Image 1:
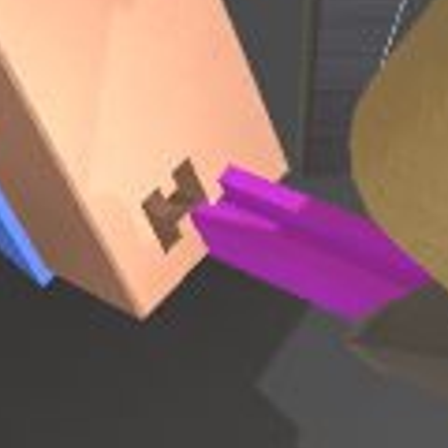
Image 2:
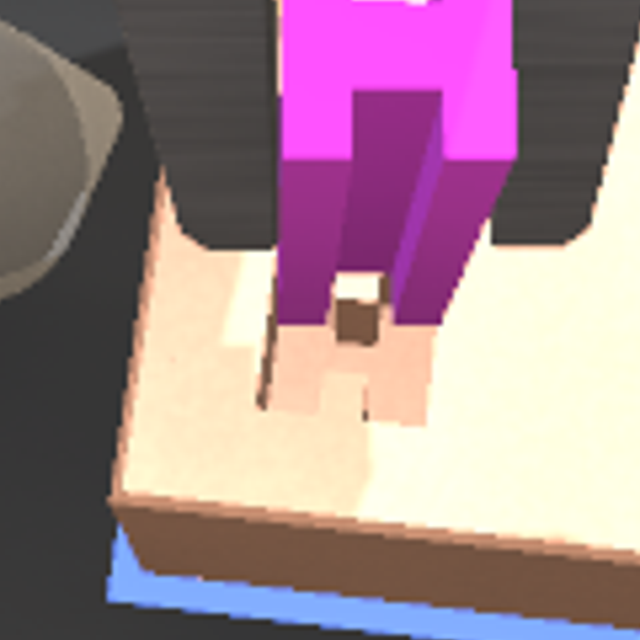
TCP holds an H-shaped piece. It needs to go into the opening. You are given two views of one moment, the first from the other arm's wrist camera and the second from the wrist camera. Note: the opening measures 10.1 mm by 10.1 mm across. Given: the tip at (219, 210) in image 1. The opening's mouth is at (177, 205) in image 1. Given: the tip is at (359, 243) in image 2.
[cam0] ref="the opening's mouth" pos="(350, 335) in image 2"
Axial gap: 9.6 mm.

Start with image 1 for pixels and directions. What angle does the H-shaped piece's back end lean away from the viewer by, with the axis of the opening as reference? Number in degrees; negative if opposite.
7
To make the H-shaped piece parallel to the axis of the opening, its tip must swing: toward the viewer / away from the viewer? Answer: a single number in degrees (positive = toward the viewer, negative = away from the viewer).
-7
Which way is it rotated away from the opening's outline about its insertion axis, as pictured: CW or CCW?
CCW
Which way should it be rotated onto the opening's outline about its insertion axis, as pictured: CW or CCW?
CW
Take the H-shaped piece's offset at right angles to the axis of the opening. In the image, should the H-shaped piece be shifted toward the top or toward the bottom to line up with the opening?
Toward the bottom
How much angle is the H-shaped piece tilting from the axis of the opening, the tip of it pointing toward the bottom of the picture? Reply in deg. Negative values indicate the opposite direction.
-1
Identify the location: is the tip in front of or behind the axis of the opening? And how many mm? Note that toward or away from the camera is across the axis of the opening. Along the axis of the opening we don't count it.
In front, 2.2 mm
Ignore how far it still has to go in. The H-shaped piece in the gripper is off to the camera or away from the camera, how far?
To the camera, 2.2 mm.
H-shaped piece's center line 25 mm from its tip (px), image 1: (376, 277)
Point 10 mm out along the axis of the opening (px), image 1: (227, 226)
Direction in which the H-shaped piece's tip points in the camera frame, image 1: [-0.72, -0.29, 0.63]
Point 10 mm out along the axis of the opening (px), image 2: (349, 287)
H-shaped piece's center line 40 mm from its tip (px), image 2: (393, 68)
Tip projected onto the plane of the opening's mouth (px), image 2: (360, 292)
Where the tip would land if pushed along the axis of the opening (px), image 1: (171, 190)
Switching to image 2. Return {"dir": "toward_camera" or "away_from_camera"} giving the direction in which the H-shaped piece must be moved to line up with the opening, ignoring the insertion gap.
{"dir": "toward_camera"}
